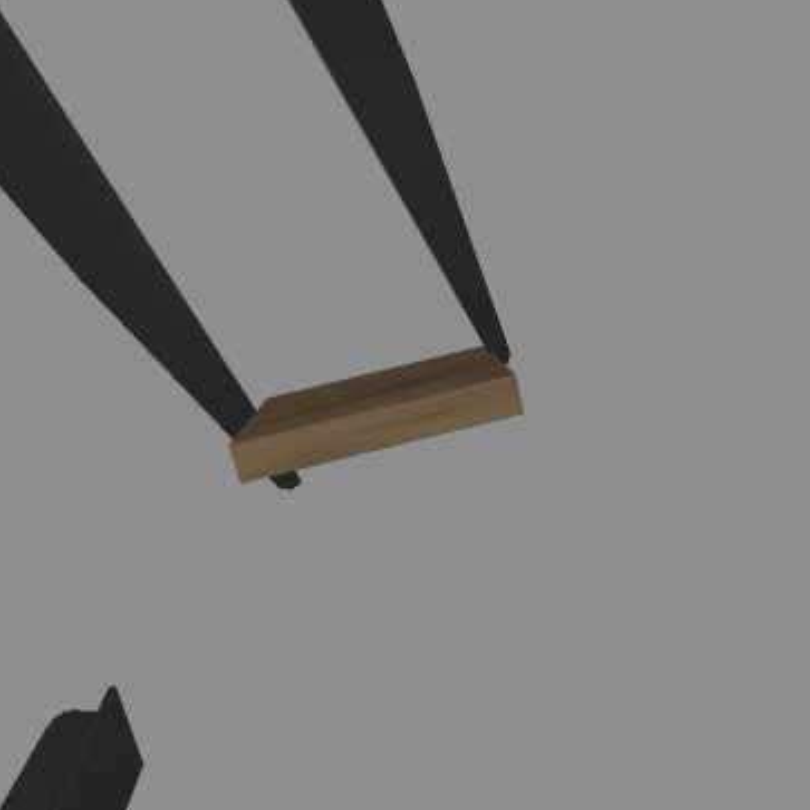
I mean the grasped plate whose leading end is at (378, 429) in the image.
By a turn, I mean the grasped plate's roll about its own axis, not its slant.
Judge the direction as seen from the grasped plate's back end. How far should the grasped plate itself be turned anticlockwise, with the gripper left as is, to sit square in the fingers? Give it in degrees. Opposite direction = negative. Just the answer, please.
-17

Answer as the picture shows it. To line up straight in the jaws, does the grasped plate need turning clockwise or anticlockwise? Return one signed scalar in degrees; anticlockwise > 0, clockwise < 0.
17
